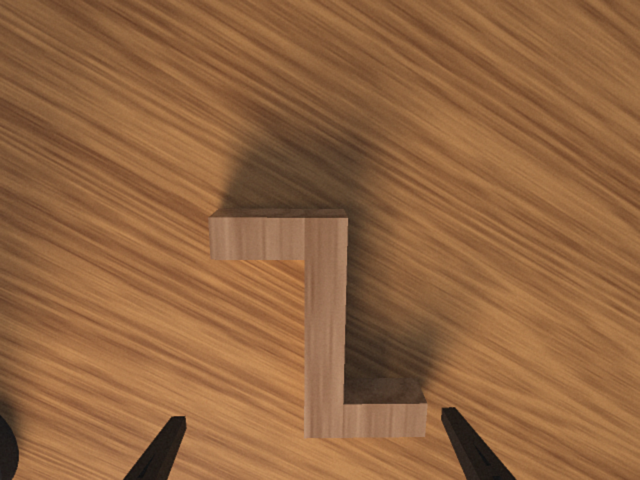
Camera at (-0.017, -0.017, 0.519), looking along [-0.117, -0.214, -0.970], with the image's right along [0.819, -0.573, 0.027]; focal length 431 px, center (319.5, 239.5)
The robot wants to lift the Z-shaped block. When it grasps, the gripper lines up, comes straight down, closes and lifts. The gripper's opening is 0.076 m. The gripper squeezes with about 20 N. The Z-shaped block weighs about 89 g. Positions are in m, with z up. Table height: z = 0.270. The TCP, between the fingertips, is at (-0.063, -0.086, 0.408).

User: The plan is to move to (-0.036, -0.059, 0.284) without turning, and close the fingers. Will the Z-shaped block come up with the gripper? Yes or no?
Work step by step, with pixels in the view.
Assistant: Open fingertips: (255, 217) and (392, 214)
Their height above the table: 0.014 m
Way in: a finger hits the Z-shaped block at (252, 225).
Answer: No
